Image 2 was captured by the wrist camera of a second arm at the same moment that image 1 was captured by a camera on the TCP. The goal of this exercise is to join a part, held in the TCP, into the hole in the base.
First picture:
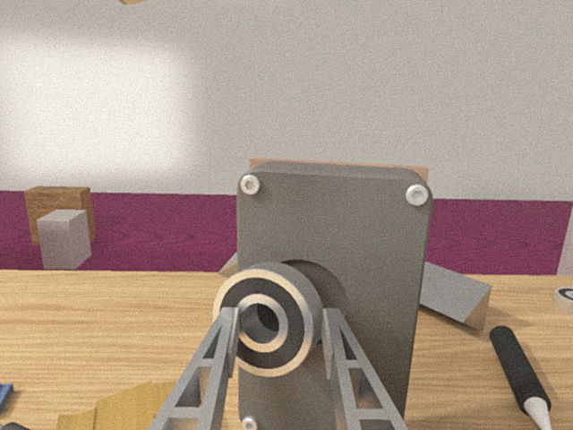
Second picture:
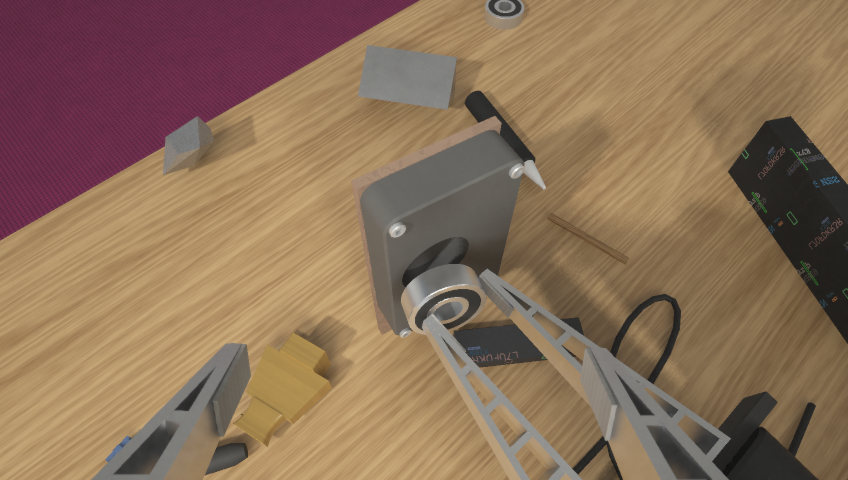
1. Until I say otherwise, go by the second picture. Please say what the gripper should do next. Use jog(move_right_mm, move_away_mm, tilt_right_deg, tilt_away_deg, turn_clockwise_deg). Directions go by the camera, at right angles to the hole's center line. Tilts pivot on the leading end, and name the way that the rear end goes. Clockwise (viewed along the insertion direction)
jog(5.4, 4.8, 9, 12, 0)
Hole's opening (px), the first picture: (299, 304)
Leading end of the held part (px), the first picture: (274, 312)
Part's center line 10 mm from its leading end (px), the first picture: (261, 322)
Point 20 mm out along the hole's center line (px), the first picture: (290, 333)
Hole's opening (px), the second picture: (436, 263)
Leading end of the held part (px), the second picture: (439, 290)
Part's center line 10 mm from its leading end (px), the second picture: (447, 309)
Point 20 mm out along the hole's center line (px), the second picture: (460, 298)
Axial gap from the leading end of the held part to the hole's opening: 13 mm
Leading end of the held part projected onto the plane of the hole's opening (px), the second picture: (423, 266)
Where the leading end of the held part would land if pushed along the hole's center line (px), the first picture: (281, 294)
